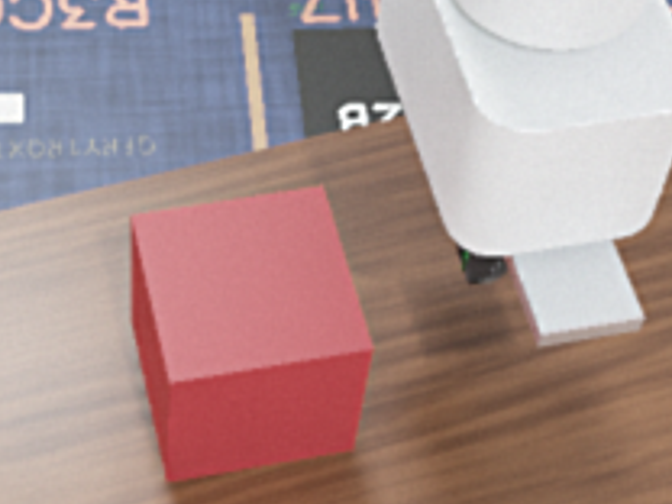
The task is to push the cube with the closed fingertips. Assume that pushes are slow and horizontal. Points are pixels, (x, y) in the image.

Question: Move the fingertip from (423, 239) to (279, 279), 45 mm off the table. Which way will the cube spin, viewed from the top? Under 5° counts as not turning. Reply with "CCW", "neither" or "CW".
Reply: neither
